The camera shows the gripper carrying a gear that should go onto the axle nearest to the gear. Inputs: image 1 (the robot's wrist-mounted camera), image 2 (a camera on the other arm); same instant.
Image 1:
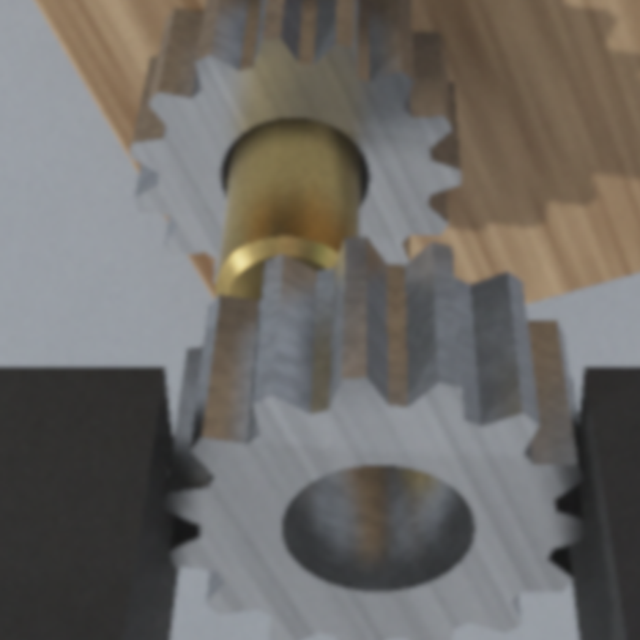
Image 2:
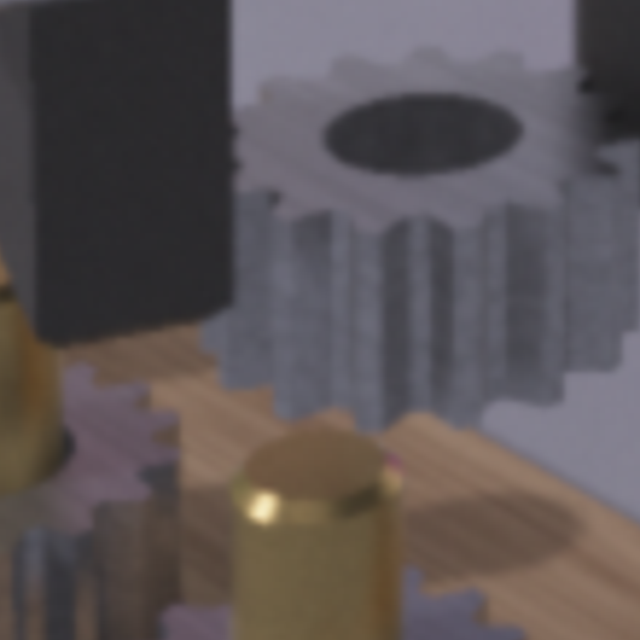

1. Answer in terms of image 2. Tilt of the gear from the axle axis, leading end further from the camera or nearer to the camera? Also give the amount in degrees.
0°

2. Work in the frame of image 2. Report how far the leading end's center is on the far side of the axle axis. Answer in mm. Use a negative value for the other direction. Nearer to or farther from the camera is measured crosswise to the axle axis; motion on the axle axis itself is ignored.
+2

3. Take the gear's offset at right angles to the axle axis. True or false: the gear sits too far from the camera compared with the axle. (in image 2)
True
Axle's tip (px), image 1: [286, 300]
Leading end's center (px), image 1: [378, 384]
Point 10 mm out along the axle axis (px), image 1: [281, 382]
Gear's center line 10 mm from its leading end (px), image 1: [378, 477]
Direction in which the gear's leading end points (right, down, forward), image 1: [0.00, -0.58, 0.81]
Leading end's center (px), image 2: [423, 324]
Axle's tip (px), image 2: [316, 464]
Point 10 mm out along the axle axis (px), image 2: [315, 340]
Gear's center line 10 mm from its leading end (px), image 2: [423, 199]
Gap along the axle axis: 10 mm
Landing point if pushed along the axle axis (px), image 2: [423, 445]
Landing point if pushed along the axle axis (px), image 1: [377, 304]

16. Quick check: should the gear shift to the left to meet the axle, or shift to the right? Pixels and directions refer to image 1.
It should shift to the left.

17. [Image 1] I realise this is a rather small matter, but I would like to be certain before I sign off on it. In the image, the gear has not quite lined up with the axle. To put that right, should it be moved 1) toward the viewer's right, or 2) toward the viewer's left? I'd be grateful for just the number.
2
